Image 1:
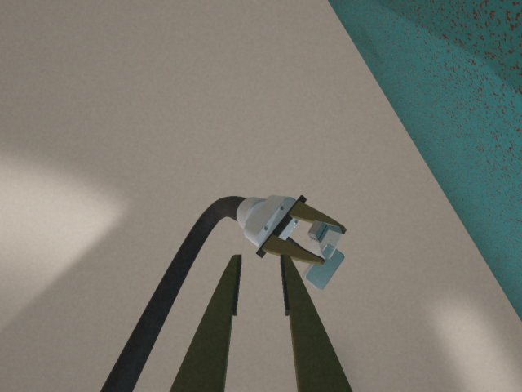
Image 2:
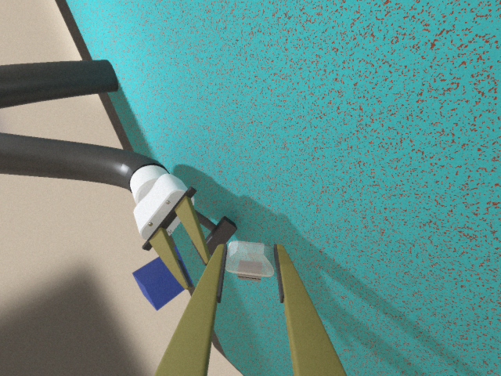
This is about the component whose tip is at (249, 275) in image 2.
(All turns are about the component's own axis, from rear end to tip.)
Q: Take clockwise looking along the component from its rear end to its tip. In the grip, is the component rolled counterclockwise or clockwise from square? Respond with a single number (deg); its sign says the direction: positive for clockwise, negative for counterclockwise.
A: 7
